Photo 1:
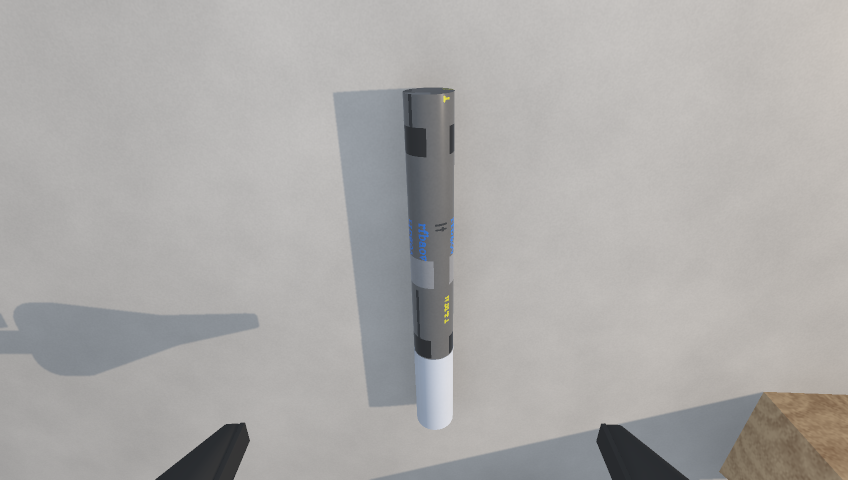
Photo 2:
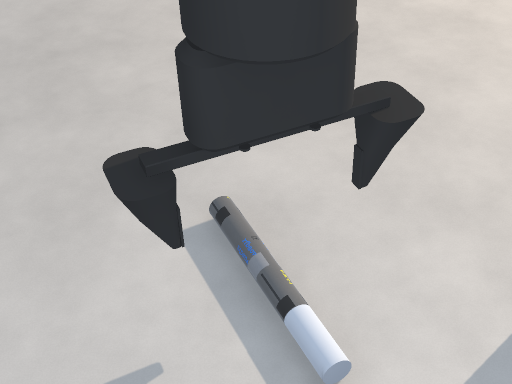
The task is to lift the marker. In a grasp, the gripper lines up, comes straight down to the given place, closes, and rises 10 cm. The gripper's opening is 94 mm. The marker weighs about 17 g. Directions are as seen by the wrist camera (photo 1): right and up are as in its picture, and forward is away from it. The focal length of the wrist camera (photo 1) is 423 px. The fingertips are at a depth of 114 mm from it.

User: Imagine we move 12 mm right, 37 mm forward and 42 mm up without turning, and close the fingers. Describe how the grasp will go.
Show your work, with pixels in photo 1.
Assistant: Open fingertips: (326, 266) and (590, 266)
Their height above the table: 14 mm
Way in: clear.
The fingers overlap it by 2 mm from their tips.
They meet a corner or a slope.
That's too steep for friction to hold.
Answer: It slips out as the fingers close.
